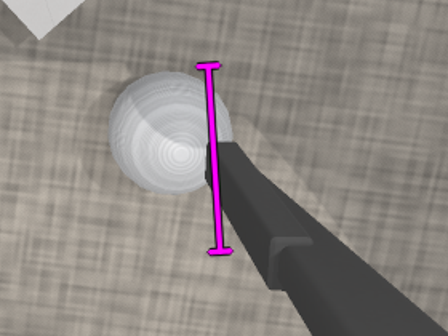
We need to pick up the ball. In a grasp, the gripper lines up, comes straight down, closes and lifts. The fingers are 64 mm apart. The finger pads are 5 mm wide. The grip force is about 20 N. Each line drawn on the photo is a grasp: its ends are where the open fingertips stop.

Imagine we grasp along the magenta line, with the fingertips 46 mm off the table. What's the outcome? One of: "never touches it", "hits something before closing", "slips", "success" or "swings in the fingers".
never touches it
